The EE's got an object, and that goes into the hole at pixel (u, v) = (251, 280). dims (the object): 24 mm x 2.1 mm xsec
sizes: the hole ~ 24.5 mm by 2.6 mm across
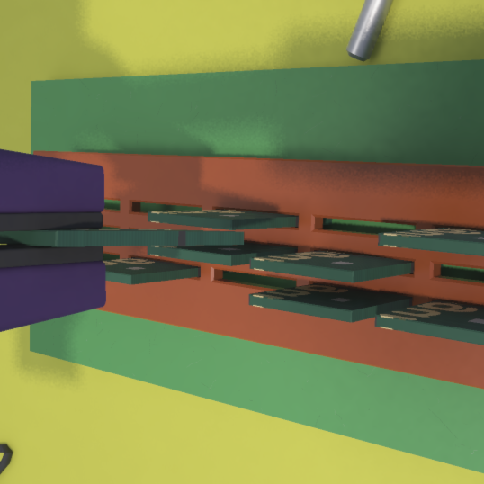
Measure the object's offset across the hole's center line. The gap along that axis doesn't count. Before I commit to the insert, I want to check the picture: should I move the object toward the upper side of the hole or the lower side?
Move it toward the lower side in the picture.

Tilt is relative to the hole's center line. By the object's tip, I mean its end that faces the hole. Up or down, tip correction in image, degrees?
Up 3°

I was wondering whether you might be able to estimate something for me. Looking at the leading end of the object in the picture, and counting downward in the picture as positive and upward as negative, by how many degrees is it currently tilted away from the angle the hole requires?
+3°

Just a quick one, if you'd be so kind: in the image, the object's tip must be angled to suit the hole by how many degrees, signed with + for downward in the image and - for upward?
-3°

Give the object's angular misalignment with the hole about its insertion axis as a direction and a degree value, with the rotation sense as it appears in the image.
anticlockwise 3 deg

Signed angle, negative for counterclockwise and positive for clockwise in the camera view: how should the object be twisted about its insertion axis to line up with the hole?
3°

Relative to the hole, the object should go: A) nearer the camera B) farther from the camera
B

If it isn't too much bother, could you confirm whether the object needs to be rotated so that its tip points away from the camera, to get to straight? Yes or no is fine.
Yes

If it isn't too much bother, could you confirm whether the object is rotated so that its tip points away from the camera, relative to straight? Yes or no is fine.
No

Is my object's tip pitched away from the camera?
No.
